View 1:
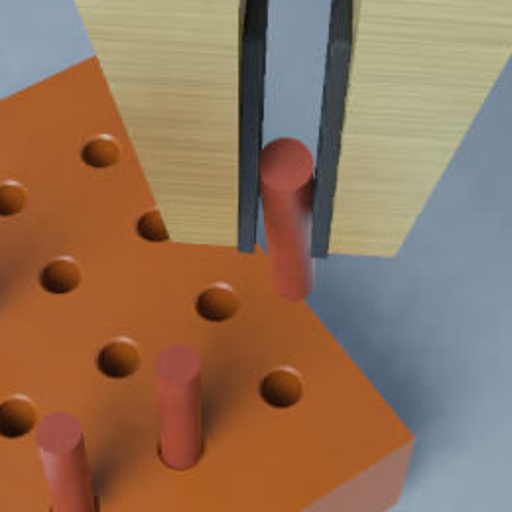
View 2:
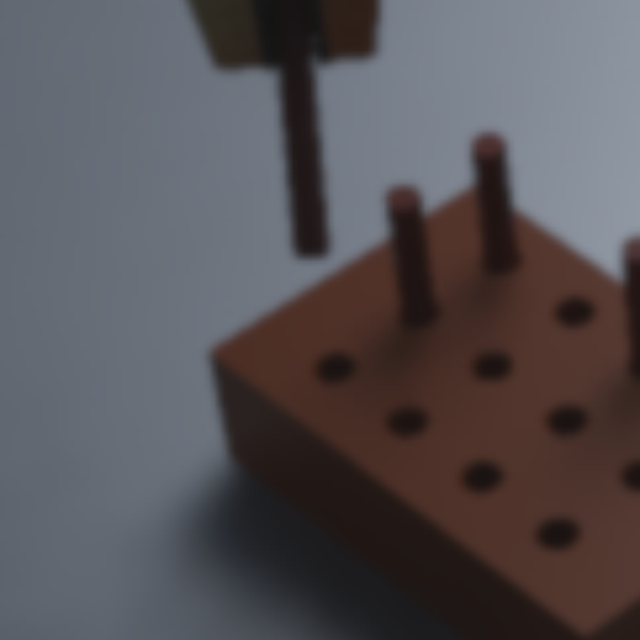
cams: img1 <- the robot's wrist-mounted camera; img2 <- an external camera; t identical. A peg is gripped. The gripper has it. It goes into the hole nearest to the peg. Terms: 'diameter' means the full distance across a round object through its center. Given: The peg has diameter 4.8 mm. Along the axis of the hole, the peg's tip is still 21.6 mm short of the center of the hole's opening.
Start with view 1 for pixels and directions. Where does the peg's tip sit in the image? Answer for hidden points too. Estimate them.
(293, 279)

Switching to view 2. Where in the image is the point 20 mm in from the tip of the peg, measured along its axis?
(299, 103)

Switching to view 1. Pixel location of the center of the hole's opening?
(281, 387)

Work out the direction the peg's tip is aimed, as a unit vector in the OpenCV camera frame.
[0.04, 0.31, 0.95]

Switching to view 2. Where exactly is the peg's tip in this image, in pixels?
(311, 252)

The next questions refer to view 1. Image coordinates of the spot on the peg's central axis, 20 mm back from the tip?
(289, 226)

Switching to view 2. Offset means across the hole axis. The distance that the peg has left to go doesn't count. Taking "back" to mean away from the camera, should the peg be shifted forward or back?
back

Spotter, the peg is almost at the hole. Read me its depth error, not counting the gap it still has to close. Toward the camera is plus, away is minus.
+1.8 mm

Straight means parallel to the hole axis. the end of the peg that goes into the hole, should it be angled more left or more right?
right

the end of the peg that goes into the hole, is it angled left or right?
left

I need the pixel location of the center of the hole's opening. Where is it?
(334, 367)

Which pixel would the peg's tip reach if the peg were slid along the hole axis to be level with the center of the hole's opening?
(331, 377)

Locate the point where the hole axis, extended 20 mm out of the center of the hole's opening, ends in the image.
(315, 252)

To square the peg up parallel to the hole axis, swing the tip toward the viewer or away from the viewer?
away

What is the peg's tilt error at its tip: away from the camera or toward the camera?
The tip is off by 17.5° toward the camera.

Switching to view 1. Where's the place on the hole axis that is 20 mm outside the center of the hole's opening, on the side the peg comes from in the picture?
(288, 301)

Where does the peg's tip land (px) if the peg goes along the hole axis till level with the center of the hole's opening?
(285, 374)
